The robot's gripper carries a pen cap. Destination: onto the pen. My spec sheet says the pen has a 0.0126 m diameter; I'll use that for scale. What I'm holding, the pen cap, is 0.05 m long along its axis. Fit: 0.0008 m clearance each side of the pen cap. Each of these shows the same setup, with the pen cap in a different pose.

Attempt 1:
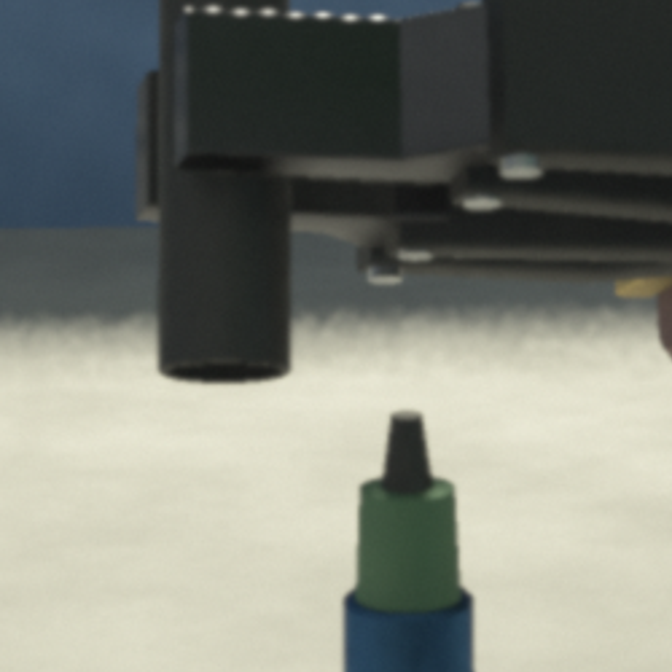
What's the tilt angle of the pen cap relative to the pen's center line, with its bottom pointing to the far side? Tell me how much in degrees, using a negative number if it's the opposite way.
-23

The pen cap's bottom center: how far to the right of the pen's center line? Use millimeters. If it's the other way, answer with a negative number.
-21.2

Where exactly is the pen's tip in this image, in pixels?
[406, 414]

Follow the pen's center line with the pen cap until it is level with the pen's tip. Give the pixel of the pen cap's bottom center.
[225, 399]

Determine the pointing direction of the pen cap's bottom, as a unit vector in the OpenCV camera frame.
[0.02, 0.98, -0.19]

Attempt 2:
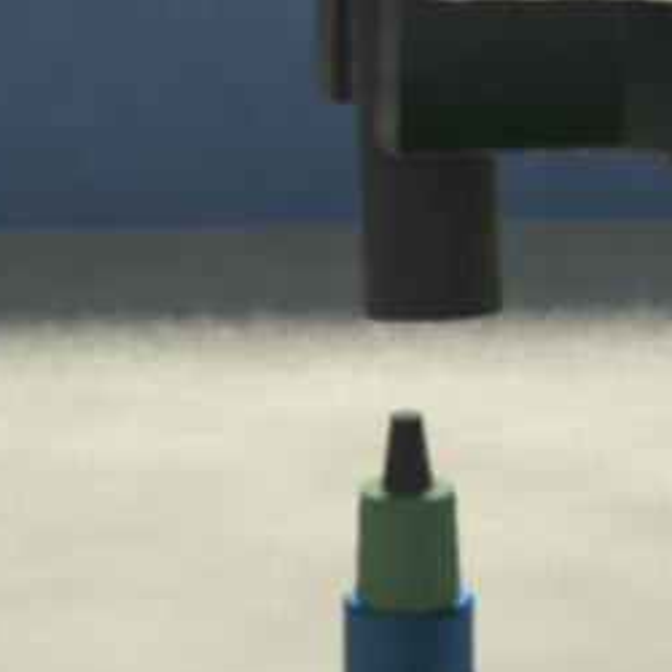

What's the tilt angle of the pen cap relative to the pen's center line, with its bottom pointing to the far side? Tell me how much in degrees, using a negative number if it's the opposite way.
-6

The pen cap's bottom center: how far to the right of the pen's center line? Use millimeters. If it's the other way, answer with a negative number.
3.2

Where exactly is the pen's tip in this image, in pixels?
[406, 414]

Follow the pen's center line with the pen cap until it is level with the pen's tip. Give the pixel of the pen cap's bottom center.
[434, 419]

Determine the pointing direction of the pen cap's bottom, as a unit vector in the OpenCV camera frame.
[0.04, 0.99, 0.11]

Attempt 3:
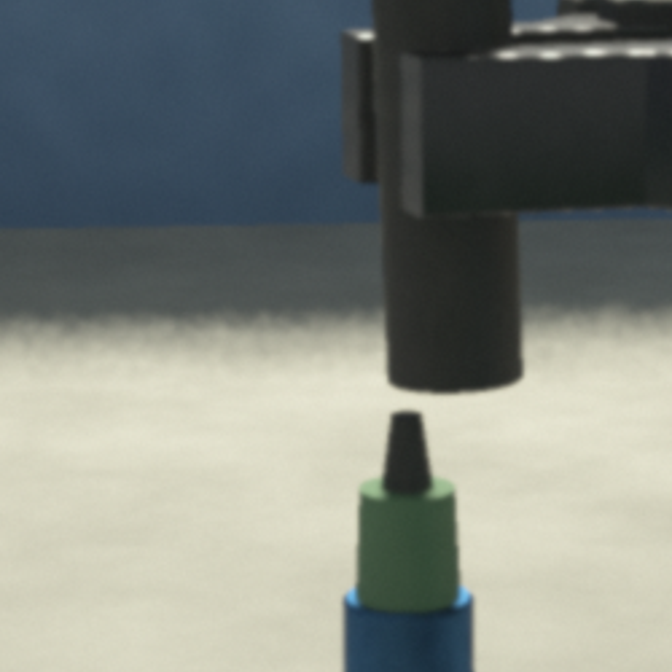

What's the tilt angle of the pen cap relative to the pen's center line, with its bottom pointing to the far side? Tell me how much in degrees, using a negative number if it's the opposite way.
-1

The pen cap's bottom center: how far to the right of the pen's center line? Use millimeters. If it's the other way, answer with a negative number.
5.7

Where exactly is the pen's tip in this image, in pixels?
[406, 414]

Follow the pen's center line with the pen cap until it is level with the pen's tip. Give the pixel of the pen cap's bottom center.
[455, 411]

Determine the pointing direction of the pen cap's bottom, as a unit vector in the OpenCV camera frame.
[0.04, 0.98, 0.19]

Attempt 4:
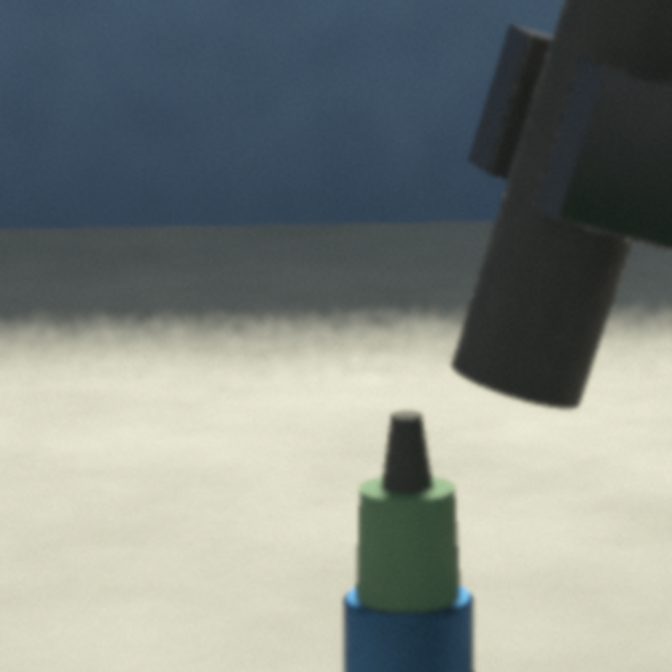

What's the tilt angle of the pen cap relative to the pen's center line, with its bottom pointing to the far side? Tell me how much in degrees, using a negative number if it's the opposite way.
-2

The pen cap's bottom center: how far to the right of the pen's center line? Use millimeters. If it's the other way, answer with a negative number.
12.7

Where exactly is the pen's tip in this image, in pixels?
[406, 414]

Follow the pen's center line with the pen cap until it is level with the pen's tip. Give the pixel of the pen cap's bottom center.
[514, 407]

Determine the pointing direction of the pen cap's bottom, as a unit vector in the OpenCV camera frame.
[-0.29, 0.94, 0.17]
